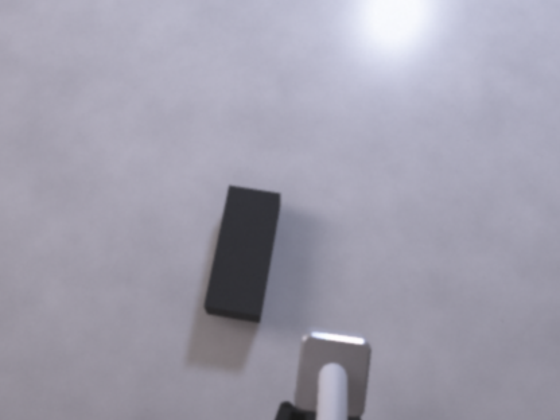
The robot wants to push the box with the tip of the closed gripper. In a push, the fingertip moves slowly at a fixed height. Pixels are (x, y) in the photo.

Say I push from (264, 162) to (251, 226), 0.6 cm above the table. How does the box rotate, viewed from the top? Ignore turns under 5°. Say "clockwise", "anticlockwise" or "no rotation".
no rotation
